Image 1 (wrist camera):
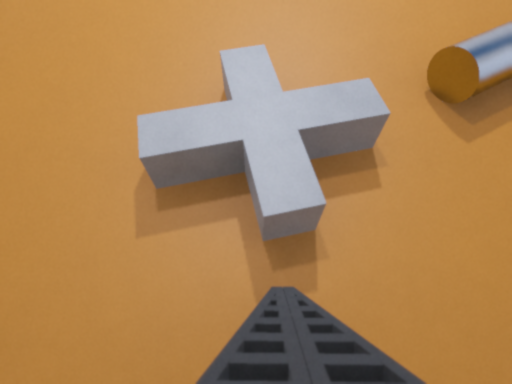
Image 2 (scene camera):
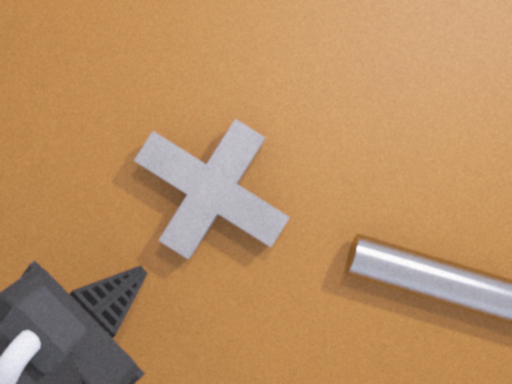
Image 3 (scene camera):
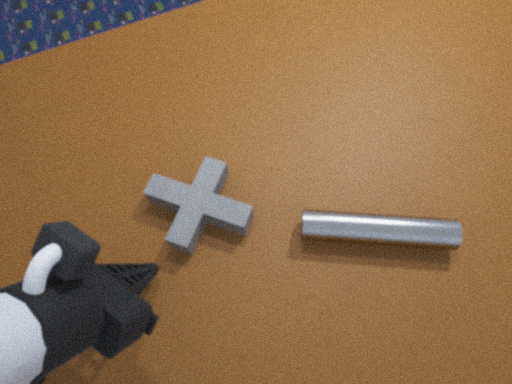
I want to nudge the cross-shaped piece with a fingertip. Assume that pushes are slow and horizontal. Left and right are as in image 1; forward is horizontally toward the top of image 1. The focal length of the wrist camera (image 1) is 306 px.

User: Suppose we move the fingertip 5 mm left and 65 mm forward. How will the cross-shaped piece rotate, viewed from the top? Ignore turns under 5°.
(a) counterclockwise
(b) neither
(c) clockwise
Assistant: b

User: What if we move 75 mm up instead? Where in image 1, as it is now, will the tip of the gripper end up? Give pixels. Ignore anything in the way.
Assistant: (309, 213)
